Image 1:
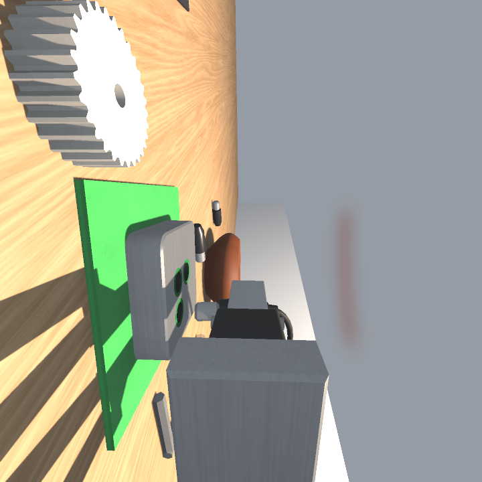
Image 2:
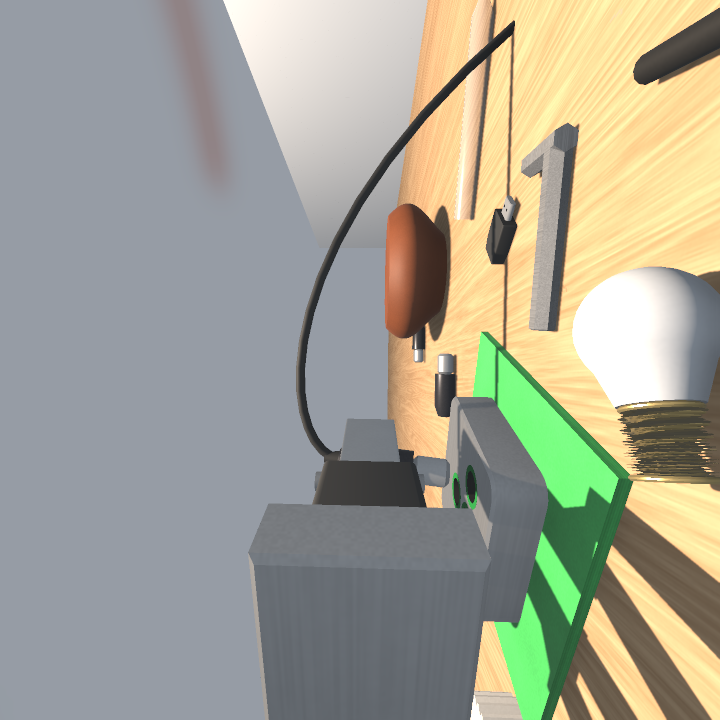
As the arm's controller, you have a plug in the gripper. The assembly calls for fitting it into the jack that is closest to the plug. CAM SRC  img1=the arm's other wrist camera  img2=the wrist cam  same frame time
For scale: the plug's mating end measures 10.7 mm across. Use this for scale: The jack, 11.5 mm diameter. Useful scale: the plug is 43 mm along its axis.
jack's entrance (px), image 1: (179, 312)
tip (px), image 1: (194, 311)
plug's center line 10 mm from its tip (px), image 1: (212, 311)
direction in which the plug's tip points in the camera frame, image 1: [-0.99, -0.01, -0.12]
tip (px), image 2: (449, 473)
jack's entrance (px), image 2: (471, 486)
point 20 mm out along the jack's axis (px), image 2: (417, 485)
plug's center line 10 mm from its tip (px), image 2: (422, 470)
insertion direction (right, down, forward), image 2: [1.00, 0.01, -0.03]
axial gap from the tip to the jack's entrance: 7.5 mm
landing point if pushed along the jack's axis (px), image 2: (468, 474)
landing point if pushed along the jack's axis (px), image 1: (182, 311)

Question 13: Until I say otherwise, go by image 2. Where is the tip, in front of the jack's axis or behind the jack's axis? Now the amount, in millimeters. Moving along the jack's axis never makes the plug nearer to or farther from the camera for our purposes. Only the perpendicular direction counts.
2.5 mm behind

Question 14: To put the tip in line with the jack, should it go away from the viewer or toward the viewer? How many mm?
2.5 mm toward

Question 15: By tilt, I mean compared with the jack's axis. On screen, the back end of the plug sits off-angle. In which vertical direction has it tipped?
Up

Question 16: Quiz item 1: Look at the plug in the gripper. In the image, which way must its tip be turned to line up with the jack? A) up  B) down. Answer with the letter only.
A

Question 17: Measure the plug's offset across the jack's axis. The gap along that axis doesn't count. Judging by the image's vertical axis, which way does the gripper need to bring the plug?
Down

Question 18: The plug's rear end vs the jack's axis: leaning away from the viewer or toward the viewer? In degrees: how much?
6° away
